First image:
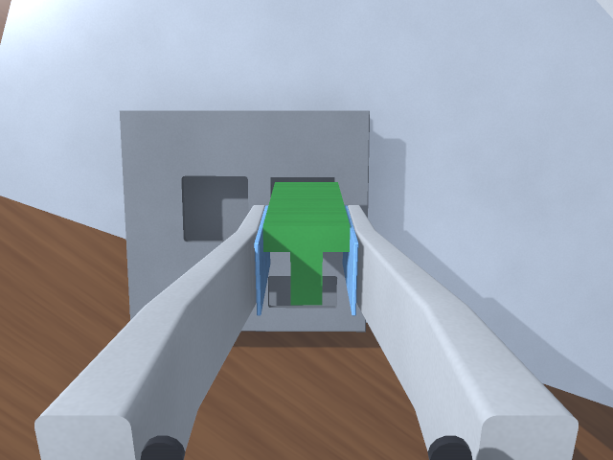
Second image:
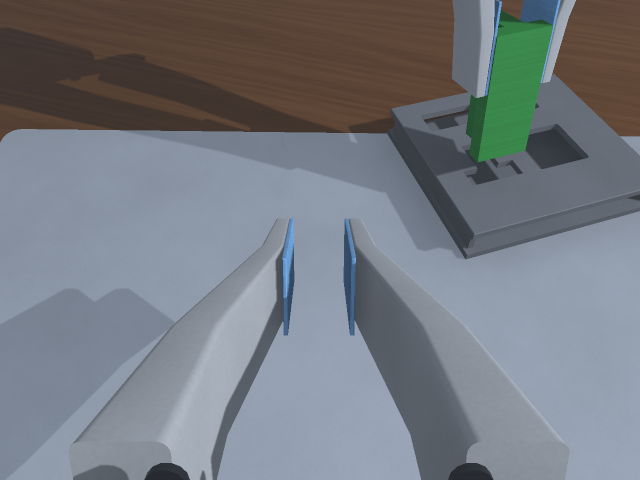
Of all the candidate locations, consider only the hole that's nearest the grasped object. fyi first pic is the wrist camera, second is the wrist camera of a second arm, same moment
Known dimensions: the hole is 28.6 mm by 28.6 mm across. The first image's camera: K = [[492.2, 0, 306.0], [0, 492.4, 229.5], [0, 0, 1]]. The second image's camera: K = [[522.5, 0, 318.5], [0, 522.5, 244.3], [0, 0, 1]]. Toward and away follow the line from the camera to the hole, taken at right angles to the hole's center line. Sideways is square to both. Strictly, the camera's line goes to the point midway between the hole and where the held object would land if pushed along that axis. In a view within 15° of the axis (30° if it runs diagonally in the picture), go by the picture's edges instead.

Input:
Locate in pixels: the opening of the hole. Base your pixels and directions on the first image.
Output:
(302, 209)
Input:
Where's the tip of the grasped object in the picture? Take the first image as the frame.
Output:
(306, 212)
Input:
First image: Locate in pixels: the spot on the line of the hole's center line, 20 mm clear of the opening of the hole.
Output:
(301, 214)
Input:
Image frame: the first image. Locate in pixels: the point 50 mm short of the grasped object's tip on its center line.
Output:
(306, 254)
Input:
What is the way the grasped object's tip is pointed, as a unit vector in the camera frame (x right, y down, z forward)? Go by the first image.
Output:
[0.00, -0.31, 0.95]
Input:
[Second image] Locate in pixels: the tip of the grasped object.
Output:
(487, 143)
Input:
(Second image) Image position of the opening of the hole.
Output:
(484, 161)
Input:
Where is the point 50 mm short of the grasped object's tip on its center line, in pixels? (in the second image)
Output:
(503, 44)
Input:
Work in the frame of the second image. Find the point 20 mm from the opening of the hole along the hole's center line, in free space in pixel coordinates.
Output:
(494, 130)
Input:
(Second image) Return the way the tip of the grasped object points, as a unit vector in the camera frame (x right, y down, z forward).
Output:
[0.07, 0.74, 0.67]
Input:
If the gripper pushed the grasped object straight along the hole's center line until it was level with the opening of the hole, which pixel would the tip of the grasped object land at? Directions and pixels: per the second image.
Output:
(481, 162)
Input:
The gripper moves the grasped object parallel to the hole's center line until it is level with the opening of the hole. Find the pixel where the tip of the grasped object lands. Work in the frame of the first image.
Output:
(306, 209)
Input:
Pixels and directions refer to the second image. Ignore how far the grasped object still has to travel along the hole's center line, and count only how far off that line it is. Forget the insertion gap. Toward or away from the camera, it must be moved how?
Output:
Away from the camera
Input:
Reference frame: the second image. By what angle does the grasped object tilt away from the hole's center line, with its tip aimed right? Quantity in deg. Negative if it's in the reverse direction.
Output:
7
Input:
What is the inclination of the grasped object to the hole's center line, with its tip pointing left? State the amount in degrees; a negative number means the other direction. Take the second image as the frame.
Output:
-7
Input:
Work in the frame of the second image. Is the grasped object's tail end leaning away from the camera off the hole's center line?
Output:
Yes
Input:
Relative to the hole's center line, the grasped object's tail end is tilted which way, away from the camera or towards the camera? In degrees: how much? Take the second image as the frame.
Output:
Away, 7°
